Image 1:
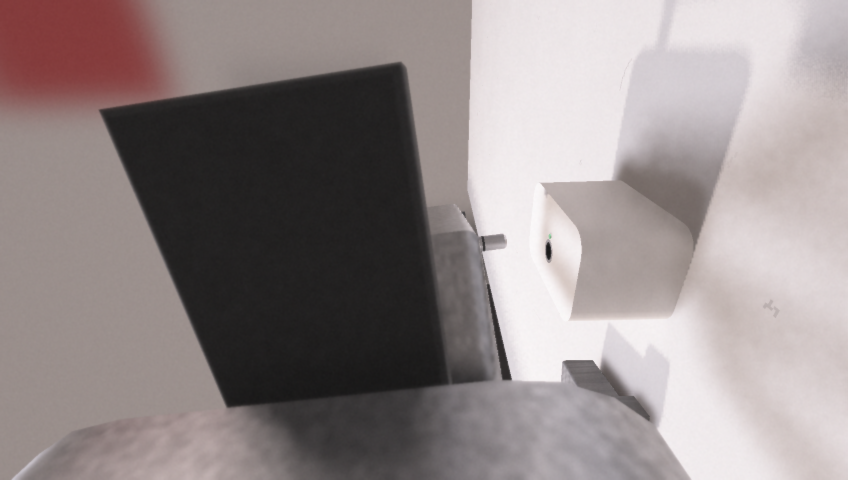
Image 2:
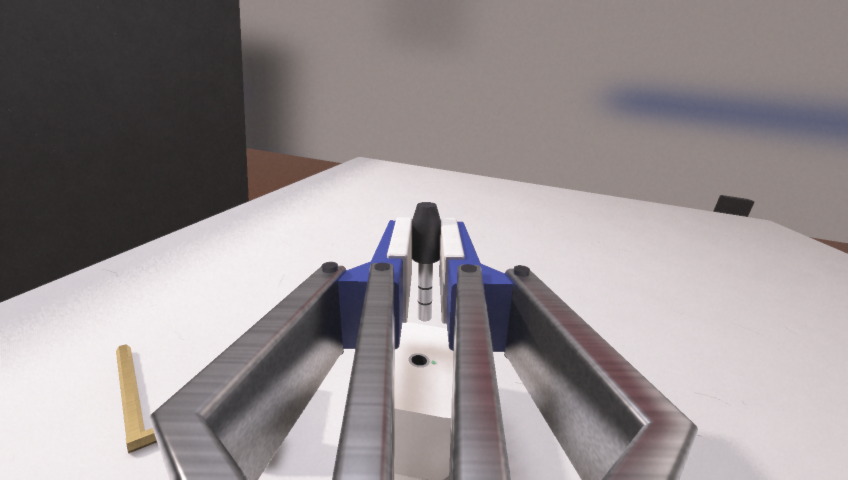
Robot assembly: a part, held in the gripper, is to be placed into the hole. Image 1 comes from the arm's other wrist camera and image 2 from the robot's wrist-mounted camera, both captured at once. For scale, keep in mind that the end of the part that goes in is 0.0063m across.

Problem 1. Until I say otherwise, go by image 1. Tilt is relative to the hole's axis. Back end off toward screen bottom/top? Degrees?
Toward screen bottom, 6°
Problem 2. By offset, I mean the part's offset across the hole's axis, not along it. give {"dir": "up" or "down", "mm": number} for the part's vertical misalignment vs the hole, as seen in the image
{"dir": "up", "mm": 4.5}
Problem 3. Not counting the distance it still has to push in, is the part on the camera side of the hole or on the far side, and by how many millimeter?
On the far side, 9.5 mm.
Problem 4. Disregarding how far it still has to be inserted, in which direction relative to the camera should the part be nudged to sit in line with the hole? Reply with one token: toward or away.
toward
